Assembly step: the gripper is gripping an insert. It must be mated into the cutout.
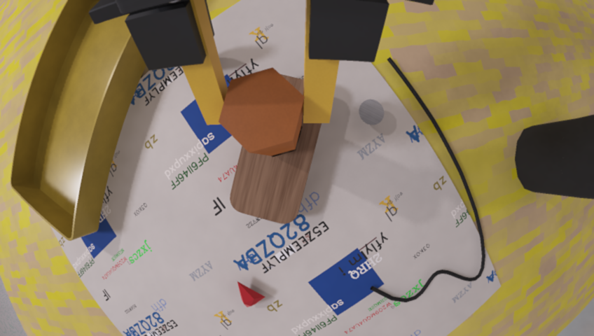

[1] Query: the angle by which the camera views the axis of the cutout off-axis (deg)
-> 7°

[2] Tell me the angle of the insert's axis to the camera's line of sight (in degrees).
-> 8°

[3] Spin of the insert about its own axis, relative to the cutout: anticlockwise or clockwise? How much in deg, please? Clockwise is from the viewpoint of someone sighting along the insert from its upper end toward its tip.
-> 0°

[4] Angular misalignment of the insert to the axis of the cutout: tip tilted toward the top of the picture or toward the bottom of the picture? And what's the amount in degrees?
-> 0°

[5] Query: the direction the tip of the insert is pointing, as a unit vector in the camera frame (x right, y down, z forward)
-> [0.00, -0.03, 1.00]

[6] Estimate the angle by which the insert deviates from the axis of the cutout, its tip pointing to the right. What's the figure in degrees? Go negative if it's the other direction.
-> 0

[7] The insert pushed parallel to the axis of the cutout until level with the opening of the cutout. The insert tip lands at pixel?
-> [278, 132]

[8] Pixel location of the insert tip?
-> [277, 131]

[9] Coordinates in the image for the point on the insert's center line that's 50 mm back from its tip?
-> [270, 121]

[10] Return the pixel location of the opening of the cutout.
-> [278, 133]

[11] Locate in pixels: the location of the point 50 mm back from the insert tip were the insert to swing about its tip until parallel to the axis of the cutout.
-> [270, 121]
